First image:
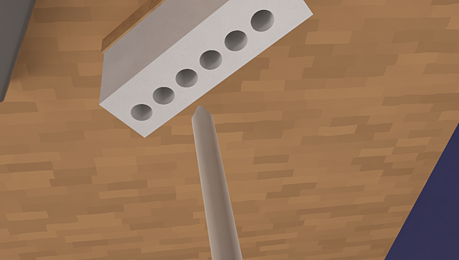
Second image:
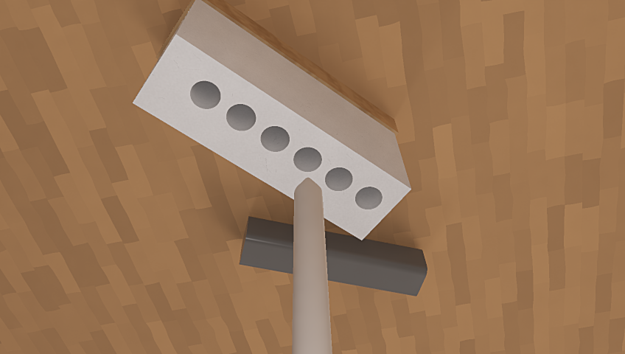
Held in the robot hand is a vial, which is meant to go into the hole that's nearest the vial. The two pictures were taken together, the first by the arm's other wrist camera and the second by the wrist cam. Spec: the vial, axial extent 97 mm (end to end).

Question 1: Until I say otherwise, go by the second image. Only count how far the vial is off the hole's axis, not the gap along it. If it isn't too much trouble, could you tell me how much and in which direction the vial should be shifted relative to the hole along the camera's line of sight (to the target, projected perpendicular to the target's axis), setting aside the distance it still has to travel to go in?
4 mm away from the camera
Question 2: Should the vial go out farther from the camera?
Yes
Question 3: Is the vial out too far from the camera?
No
